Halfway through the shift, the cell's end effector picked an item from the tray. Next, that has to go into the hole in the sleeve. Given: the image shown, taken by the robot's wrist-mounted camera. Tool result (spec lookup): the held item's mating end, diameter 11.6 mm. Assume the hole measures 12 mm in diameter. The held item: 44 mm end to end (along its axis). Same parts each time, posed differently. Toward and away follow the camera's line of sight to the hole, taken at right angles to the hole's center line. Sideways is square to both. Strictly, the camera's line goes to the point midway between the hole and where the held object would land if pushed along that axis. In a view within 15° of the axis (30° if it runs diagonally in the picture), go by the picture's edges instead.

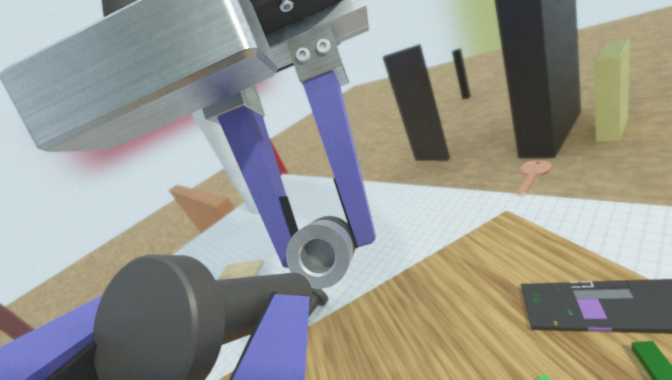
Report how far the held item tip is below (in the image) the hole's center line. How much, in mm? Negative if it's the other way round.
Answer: 4.9
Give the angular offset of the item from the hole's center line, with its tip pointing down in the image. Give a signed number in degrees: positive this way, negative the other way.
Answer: 14
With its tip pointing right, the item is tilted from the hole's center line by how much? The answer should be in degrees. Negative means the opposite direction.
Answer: 13
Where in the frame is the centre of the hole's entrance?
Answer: (317, 256)

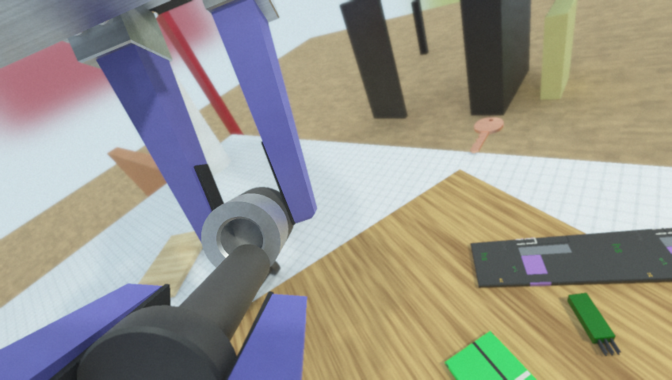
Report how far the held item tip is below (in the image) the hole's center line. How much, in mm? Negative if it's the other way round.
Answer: 6.7
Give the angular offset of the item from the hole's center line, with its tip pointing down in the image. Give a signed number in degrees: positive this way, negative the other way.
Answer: 0
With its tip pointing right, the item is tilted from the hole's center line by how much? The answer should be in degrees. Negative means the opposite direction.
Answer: 0
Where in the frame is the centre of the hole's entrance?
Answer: (240, 240)

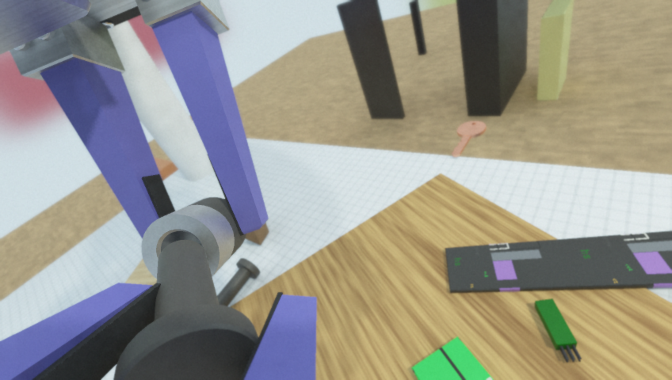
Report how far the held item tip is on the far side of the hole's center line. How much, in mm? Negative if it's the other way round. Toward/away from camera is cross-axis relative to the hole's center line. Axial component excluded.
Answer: -1.4
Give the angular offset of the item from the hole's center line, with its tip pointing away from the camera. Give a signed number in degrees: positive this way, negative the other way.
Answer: 22
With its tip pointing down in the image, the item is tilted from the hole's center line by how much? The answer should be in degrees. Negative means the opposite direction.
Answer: -21
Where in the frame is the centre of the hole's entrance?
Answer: (180, 252)
